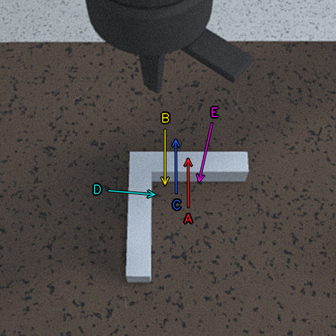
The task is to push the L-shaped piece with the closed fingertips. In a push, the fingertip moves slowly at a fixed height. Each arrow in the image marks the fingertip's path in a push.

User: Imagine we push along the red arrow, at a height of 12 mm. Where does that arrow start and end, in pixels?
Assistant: From (188, 206) to (188, 159)

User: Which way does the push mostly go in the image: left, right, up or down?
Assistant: up

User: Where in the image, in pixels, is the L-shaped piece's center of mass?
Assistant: (166, 193)

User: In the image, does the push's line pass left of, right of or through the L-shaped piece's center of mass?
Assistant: Right of it

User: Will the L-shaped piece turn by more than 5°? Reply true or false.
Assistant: true
